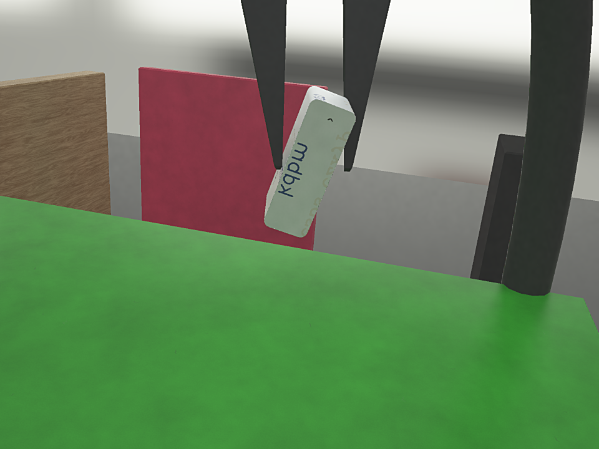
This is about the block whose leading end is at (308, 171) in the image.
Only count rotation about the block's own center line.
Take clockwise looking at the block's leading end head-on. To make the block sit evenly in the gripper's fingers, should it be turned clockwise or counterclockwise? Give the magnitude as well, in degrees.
19 degrees counterclockwise
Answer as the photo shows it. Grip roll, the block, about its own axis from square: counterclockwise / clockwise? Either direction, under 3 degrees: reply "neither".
clockwise
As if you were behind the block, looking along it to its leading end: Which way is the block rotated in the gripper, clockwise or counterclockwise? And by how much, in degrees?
19 degrees counterclockwise
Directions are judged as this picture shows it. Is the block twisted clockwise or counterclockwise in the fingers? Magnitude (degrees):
19 degrees clockwise
